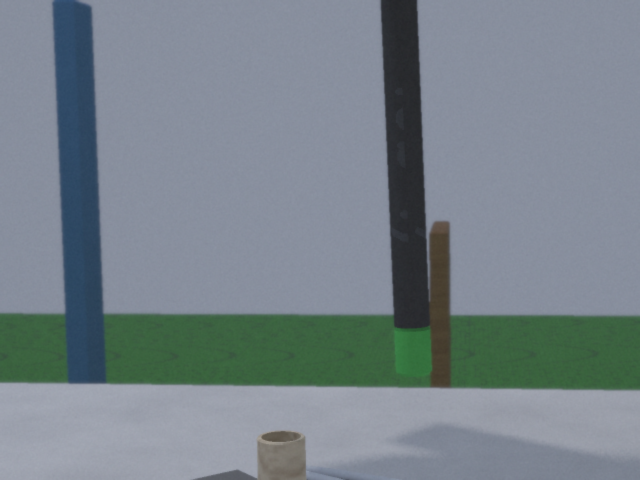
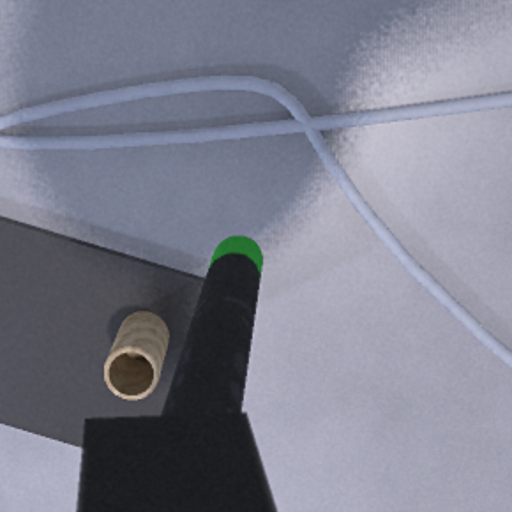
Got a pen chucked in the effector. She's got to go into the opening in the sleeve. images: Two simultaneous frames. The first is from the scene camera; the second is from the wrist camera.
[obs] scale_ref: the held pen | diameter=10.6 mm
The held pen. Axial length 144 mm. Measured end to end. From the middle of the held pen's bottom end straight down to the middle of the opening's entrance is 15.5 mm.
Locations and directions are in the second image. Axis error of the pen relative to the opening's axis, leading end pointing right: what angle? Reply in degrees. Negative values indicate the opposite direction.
2
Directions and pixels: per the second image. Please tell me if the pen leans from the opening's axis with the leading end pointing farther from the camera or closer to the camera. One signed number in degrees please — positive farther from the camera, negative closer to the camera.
0
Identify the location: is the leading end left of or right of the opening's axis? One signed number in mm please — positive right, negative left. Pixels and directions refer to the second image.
17.3
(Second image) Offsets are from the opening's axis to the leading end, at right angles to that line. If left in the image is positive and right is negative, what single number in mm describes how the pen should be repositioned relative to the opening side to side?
+17.3 mm
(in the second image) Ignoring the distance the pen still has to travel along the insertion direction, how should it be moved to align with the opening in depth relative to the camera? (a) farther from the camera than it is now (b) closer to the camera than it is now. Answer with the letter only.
a
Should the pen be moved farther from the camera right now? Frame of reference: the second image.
Yes
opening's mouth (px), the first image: (281,436)
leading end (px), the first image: (414,374)
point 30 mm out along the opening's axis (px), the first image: (278,333)
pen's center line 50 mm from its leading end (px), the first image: (407,204)
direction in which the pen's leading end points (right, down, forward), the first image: [0.05, 1.00, 0.08]
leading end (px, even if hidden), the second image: (237,260)
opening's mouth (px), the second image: (131,374)
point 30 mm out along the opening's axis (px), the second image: (113,426)
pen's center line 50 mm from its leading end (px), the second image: (217,345)
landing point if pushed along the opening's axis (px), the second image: (239,241)
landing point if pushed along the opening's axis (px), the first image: (414,425)
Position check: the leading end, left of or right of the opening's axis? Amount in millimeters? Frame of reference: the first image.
right, 39.0 mm
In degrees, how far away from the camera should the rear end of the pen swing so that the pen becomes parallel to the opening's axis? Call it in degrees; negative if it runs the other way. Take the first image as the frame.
-1
